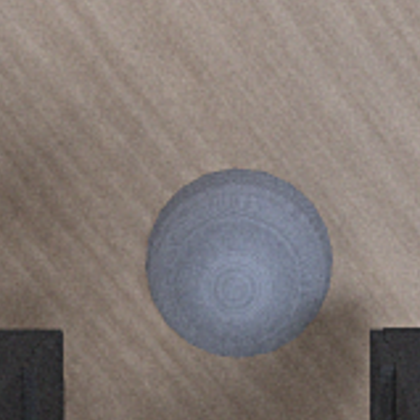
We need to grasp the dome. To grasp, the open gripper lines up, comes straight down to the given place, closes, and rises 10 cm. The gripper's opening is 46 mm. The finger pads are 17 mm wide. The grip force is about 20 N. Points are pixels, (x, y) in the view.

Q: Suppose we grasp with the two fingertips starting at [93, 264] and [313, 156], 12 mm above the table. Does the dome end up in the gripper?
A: No.
